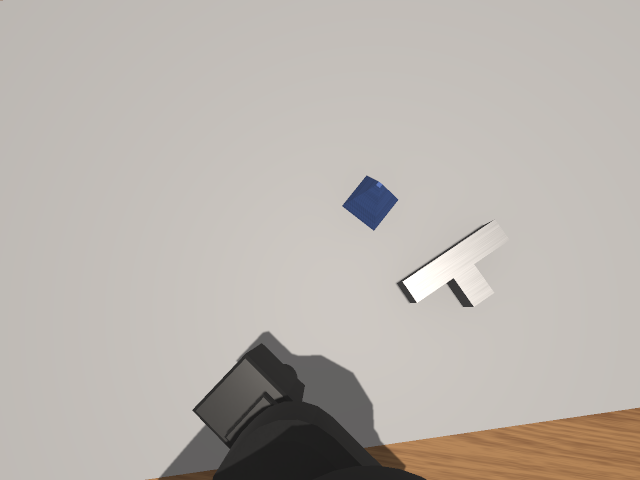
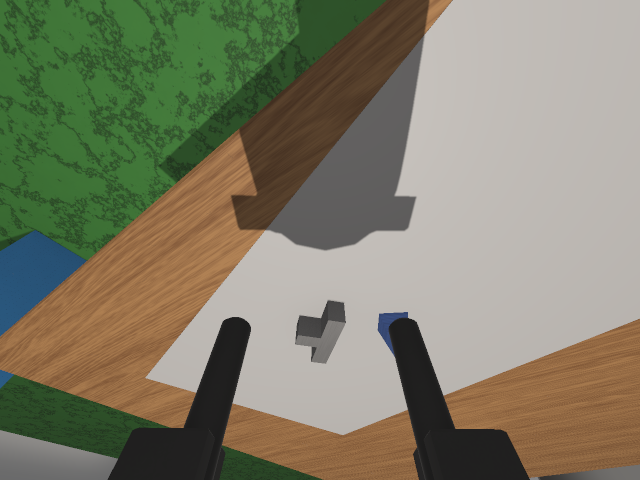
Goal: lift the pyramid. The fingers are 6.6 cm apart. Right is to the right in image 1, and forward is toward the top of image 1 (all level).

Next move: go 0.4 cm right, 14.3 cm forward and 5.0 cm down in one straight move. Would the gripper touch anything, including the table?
No.
